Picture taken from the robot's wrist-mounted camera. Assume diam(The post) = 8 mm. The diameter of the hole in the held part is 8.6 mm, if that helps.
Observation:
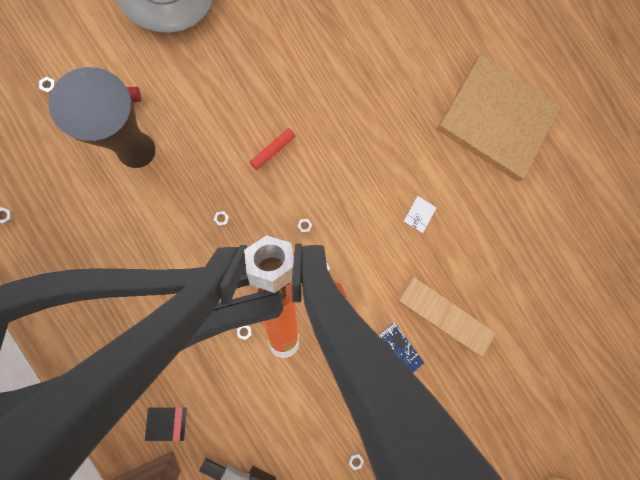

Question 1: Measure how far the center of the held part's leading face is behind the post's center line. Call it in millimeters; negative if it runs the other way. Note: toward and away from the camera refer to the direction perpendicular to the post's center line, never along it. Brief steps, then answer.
Leading end at (271, 270), post at (268, 258)
Gap along the axis ≈ 0.8 mm
Pushed straight on, it lands at (271, 271)
Its miss has a component of 13.7 px toward the viewer
Scale that way ≈ 2.96 px/mm
Offset = 13.7 / 2.96 = 4.6 mm
Final answer: -4.6
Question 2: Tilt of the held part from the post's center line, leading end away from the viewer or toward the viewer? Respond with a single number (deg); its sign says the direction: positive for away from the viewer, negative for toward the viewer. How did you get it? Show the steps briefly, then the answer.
If it were straight, the held part would be seen about 31° from end-on
It's seen about 31° from end-on
Its rear end leans 31 - 31 = 0°
Final answer: 0
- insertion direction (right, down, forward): [0.00, 0.58, 0.82]
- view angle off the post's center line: 33°
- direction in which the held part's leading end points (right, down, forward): [0.00, 0.58, 0.82]
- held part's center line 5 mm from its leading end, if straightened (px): (270, 261)
